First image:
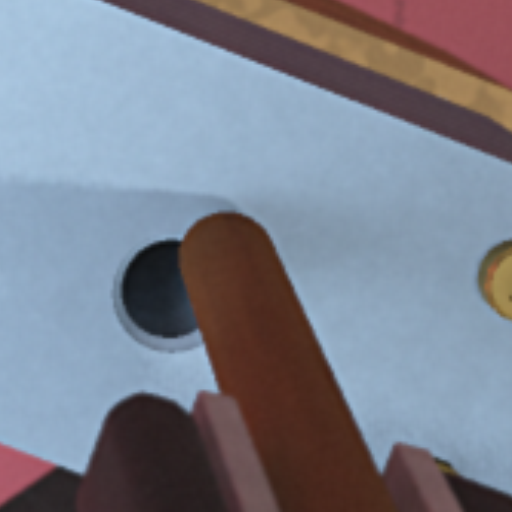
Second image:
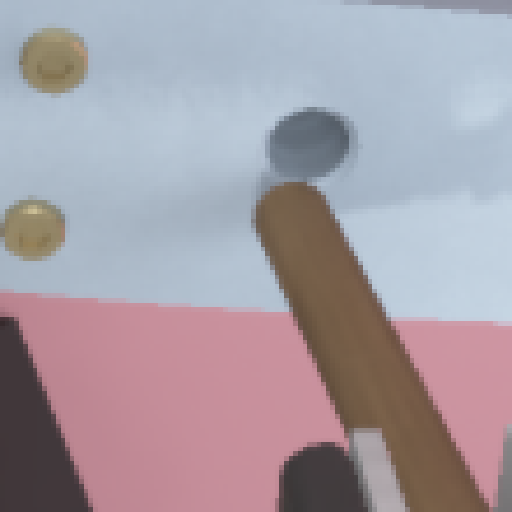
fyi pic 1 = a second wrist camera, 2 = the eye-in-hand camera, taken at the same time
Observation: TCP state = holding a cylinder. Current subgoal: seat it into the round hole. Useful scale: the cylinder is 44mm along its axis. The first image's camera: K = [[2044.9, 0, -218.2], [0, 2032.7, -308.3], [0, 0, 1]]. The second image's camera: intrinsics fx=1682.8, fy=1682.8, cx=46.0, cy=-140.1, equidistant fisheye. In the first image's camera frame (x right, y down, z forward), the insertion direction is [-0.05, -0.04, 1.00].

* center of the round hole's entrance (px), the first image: (173, 292)
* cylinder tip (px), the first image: (226, 256)
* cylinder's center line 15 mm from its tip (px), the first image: (271, 371)
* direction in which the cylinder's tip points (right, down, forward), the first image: [0.09, -0.06, 0.99]
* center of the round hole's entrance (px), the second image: (309, 150)
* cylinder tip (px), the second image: (289, 212)
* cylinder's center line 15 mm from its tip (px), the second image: (356, 349)
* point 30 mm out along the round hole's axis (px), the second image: (390, 479)
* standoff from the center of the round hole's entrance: 2 mm
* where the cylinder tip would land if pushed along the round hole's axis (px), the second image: (284, 192)
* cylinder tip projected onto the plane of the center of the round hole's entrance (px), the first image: (214, 242)

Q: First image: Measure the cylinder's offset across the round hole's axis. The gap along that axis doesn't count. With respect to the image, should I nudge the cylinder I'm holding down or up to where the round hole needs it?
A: down

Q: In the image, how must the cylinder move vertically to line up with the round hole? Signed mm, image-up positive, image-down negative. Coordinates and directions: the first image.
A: -3 mm

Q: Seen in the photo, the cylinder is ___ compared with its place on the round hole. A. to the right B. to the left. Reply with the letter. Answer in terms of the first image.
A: A

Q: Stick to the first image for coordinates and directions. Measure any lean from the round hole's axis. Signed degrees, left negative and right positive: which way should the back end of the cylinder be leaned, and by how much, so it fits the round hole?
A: +8°

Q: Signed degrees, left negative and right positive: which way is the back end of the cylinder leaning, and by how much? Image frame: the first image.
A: -8°

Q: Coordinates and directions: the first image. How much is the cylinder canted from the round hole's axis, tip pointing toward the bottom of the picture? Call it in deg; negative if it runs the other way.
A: -1

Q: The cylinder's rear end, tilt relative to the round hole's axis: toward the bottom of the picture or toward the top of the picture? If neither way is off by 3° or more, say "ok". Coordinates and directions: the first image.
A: ok
